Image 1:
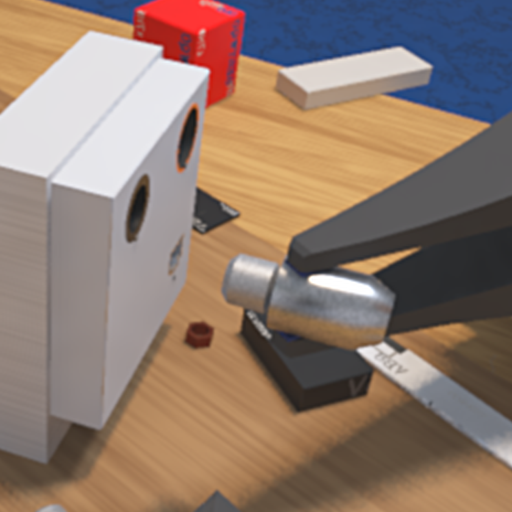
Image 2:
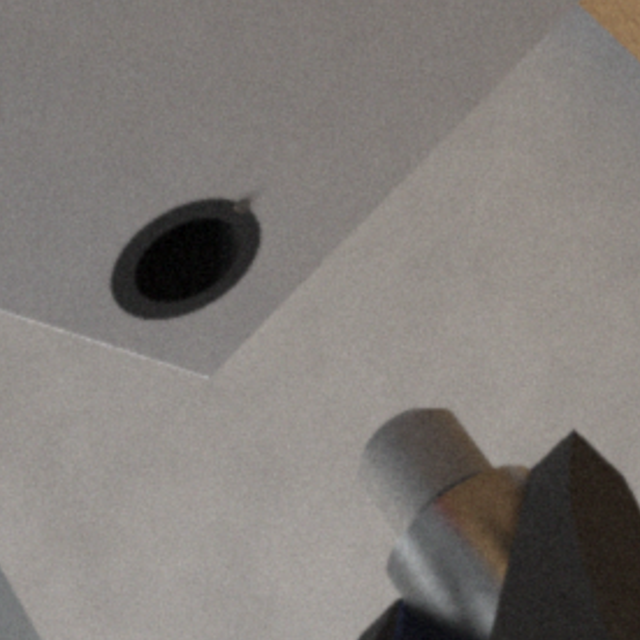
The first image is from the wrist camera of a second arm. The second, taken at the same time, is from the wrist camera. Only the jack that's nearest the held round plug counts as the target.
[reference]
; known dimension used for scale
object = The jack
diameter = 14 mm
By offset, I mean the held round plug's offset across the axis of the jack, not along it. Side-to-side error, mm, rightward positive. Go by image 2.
8.9 mm
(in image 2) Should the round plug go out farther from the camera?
No
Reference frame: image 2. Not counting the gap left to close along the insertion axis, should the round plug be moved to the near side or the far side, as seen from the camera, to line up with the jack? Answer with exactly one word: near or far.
near
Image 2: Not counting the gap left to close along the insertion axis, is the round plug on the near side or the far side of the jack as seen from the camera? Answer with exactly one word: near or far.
far
